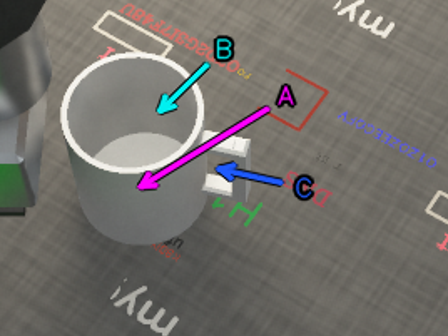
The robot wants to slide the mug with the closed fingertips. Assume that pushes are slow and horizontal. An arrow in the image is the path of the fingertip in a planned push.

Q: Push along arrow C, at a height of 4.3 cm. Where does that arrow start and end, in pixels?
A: From (280, 182) to (219, 169)

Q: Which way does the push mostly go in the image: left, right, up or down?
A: left

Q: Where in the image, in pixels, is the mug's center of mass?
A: (148, 158)

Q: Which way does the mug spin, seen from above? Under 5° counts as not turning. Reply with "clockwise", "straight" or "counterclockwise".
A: straight
